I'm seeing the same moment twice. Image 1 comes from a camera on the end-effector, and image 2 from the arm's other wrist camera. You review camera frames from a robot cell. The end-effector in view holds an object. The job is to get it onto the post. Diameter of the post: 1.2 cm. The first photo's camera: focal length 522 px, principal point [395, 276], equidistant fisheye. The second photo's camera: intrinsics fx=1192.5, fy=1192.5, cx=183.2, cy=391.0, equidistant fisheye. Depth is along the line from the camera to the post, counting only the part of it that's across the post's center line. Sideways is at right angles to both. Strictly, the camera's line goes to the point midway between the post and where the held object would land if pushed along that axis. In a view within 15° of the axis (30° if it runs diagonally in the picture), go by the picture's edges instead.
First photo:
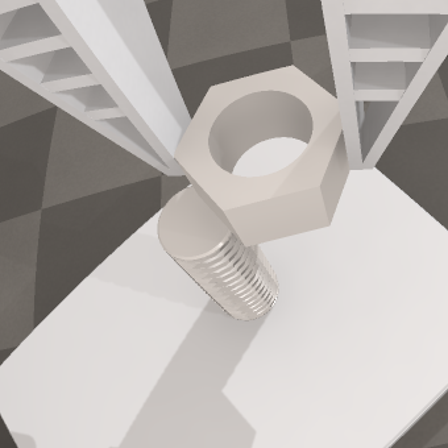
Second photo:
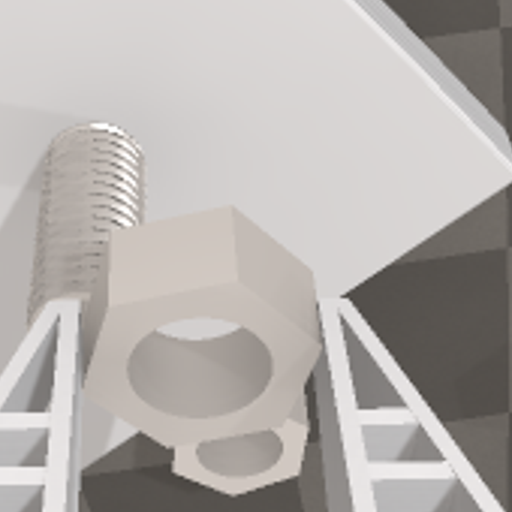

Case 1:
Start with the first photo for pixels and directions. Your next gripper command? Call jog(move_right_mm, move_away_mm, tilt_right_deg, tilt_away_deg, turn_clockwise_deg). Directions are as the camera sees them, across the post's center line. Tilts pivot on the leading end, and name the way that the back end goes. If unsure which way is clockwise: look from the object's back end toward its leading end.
jog(-12.6, 0.5, 0, 0, 0)
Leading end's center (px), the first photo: [276, 175]
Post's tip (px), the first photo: [194, 219]
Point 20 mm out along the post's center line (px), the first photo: [132, 133]
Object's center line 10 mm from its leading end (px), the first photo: [260, 132]
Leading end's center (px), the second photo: [196, 291]
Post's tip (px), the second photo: [85, 339]
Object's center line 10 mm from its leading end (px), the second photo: [200, 368]
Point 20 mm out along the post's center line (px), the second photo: [77, 502]
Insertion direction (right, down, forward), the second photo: [-0.02, -0.74, 0.67]
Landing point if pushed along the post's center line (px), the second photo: [196, 290]
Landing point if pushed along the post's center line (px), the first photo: [276, 176]
